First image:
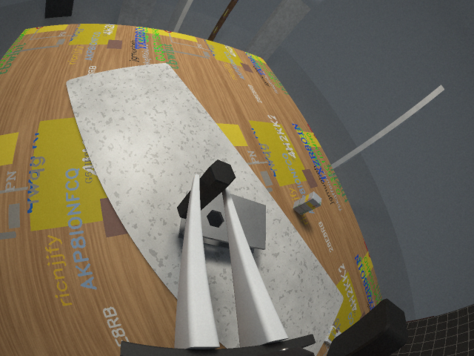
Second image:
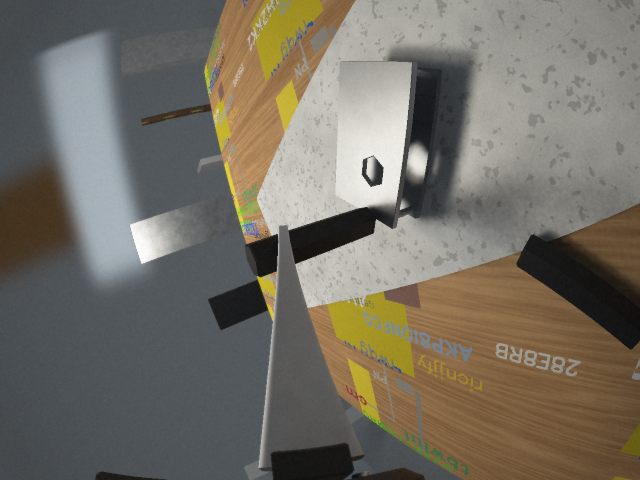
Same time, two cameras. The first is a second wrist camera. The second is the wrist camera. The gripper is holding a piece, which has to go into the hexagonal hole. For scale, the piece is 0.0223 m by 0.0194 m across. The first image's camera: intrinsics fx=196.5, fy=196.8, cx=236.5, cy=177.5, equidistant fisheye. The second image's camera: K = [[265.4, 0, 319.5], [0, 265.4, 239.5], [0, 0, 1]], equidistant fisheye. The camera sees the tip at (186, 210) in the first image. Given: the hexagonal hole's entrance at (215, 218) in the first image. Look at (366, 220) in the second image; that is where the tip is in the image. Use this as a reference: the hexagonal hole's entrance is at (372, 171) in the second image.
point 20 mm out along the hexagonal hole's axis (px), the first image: (223, 213)
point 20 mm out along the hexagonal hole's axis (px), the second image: (349, 176)
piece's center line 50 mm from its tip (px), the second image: (307, 241)
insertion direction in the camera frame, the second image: [0.83, -0.31, 0.47]
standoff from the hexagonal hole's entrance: 2.0 mm
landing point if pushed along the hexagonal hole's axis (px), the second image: (368, 219)
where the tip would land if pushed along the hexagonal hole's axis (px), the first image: (185, 211)
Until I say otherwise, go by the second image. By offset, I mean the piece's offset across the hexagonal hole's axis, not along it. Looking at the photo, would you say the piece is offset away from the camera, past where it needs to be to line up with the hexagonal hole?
Yes
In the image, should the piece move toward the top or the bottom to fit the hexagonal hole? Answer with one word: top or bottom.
top
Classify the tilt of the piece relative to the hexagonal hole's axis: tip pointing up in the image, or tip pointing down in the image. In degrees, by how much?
down, 1°
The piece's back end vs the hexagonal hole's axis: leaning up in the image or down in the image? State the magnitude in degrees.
up, 1°
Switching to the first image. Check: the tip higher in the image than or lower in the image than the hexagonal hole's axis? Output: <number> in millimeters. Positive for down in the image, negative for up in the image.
-0.9
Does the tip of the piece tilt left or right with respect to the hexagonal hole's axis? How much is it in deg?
left, 1°
